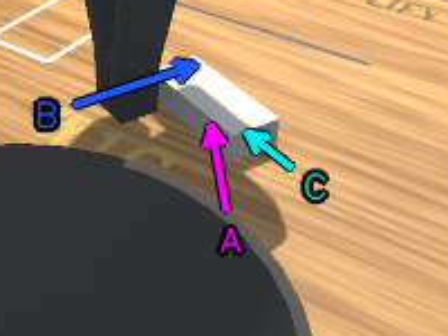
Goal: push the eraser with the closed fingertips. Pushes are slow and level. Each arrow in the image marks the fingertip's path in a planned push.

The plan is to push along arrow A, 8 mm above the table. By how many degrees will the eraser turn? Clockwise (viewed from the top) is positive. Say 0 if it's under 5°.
-14
